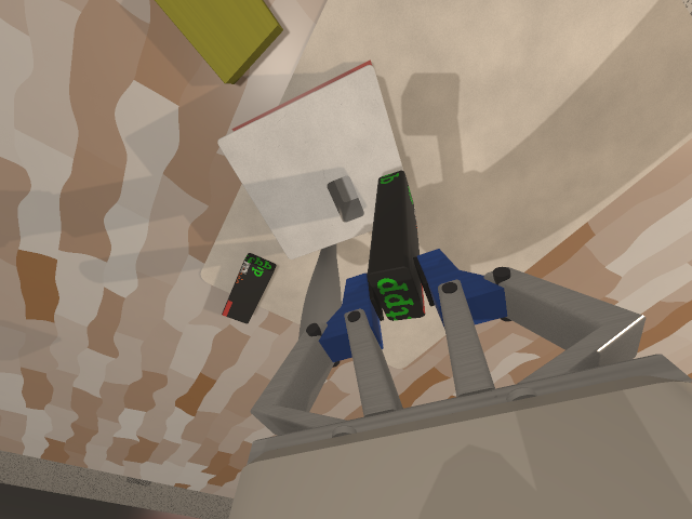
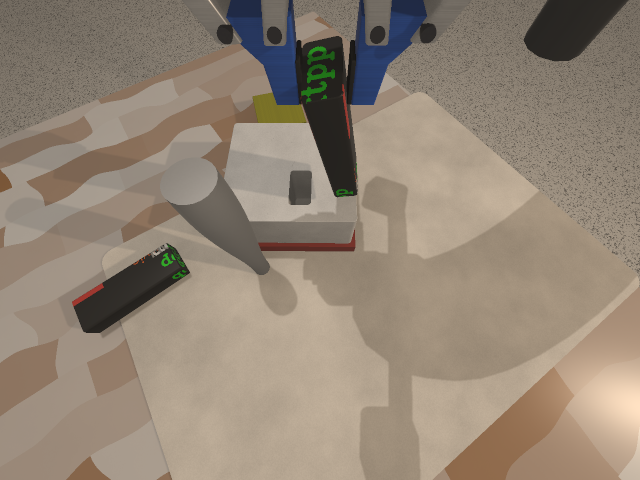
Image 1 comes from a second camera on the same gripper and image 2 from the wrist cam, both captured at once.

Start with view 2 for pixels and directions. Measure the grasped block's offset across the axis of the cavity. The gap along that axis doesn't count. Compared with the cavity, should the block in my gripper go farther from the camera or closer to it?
It should go farther from the camera.

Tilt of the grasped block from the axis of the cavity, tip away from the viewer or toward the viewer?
Away

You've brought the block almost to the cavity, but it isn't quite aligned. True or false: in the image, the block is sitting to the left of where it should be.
False

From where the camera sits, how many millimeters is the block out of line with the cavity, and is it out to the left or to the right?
31.5 mm, to the right

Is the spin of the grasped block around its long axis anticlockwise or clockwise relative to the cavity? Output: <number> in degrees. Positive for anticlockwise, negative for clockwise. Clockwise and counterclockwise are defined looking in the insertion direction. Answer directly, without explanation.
0

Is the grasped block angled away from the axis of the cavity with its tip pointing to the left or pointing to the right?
Right
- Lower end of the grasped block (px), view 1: [397, 195]
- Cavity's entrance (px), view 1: [346, 200]
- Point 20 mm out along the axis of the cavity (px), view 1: [346, 211]
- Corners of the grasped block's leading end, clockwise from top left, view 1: [376, 177], [403, 168], [416, 212], [391, 218]
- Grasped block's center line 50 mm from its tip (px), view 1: [397, 249]
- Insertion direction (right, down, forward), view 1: [0.00, -0.53, 0.85]
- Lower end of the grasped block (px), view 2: [345, 176]
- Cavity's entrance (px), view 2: [300, 187]
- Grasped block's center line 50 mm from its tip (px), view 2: [333, 122]
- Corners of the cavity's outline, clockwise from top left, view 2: [290, 170], [312, 170], [310, 205], [288, 204]
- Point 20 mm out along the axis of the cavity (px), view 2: [297, 169]
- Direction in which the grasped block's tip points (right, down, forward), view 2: [0.21, 0.27, 0.94]
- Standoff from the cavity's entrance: 17.3 mm
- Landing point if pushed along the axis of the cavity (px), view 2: [343, 191]
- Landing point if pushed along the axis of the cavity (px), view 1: [393, 186]

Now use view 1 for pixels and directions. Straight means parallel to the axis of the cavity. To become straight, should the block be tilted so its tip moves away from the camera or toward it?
It should be tilted so its tip moves away from the camera.
